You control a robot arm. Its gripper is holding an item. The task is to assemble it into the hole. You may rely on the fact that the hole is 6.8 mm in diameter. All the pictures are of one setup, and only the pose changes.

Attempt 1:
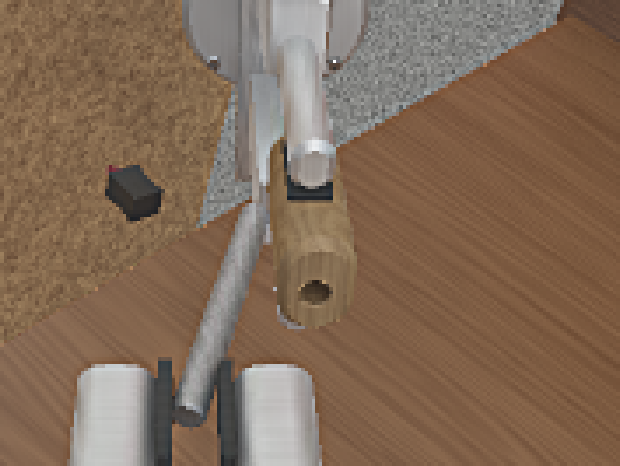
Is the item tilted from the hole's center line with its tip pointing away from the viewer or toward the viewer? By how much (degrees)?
away, 2°
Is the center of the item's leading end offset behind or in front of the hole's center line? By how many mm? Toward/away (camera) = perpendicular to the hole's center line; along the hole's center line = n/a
in front, 25.9 mm
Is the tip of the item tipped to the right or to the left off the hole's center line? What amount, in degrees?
right, 14°
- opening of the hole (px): (315, 293)
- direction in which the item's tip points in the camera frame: [0.24, -0.63, 0.74]

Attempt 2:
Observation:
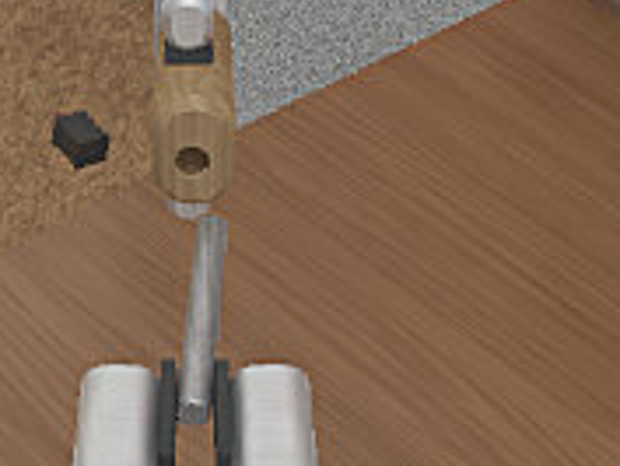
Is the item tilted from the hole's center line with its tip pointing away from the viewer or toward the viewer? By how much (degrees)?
away, 5°
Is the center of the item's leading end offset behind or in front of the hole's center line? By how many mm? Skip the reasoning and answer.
behind, 12.1 mm
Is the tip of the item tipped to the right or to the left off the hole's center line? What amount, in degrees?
right, 4°
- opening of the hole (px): (191, 162)
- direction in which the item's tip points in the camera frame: [0.06, -0.59, 0.81]

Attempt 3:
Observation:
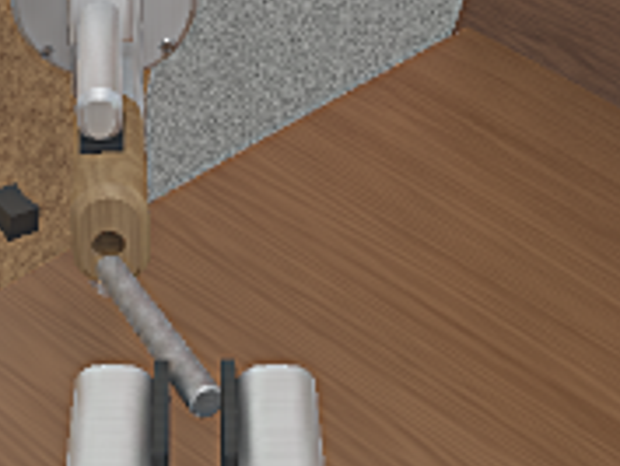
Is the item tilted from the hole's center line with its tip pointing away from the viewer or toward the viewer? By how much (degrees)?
away, 13°
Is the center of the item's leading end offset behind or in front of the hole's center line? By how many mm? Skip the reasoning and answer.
in front, 1.4 mm
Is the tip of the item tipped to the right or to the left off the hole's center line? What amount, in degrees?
left, 16°
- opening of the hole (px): (108, 245)
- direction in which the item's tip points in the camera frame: [-0.36, -0.40, 0.84]

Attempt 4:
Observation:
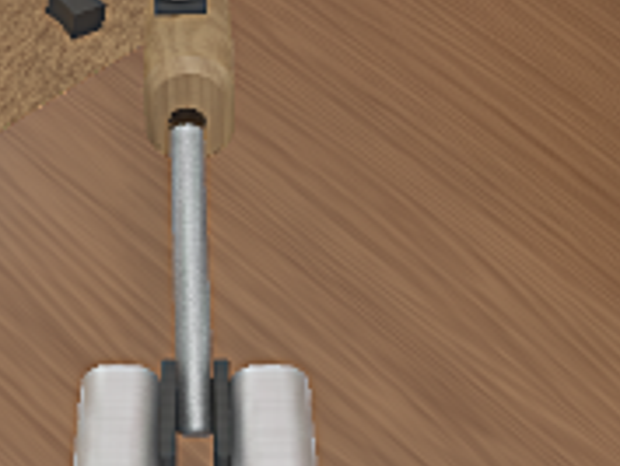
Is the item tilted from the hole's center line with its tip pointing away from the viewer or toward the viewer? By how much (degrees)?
toward, 20°
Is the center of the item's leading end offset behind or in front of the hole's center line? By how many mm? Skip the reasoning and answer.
in front, 2.9 mm
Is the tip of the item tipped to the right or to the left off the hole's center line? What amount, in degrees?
left, 1°
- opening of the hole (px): (186, 122)
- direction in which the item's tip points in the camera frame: [-0.03, -0.95, 0.32]

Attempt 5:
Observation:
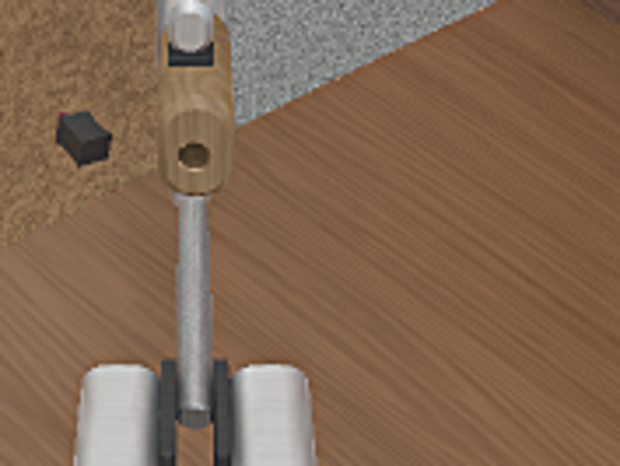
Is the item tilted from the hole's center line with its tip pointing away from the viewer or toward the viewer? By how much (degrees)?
0°
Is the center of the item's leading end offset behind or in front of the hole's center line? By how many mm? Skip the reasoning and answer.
in front, 0.1 mm
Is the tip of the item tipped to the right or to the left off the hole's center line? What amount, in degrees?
0°
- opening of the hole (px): (193, 156)
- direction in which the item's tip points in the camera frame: [-0.01, -0.65, 0.76]

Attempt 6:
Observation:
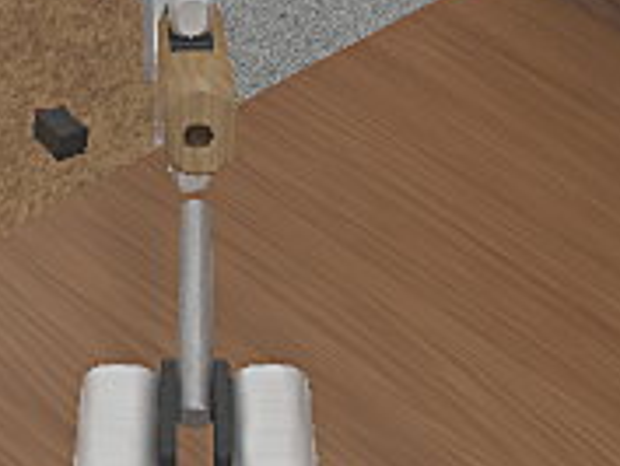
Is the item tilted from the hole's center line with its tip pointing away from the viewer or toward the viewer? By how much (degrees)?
0°
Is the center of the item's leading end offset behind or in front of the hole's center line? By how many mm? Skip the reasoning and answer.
in front, 1.4 mm
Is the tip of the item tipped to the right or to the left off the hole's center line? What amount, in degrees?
right, 3°
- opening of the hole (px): (198, 137)
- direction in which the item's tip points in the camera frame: [0.00, -0.65, 0.76]

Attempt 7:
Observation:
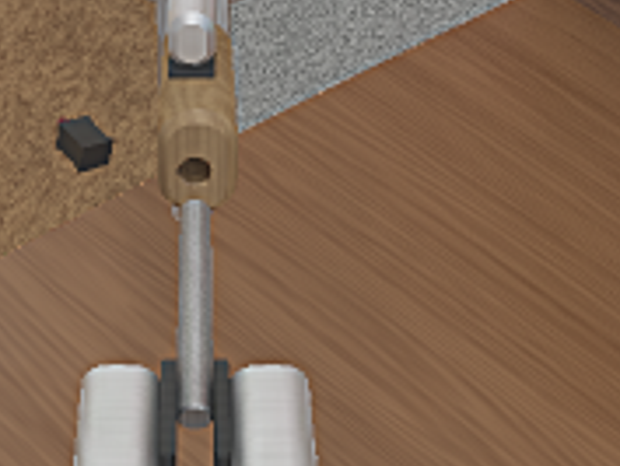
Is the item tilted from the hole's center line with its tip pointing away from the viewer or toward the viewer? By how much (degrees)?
0°
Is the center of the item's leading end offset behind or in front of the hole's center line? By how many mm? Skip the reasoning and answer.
0.0 mm
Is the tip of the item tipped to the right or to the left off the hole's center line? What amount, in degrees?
0°
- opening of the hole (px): (195, 172)
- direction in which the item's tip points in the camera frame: [0.00, -0.65, 0.76]

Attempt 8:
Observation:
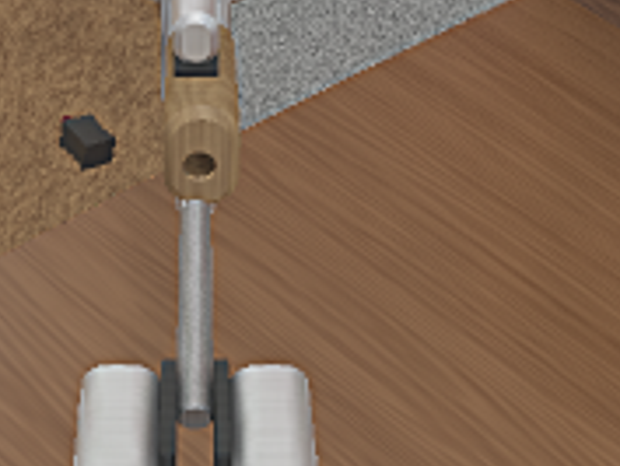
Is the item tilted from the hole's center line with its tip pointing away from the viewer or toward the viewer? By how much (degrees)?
0°
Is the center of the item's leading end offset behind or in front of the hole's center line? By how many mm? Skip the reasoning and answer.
in front, 3.3 mm
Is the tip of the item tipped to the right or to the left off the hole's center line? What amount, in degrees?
0°
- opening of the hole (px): (199, 166)
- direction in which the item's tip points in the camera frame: [0.00, -0.65, 0.76]
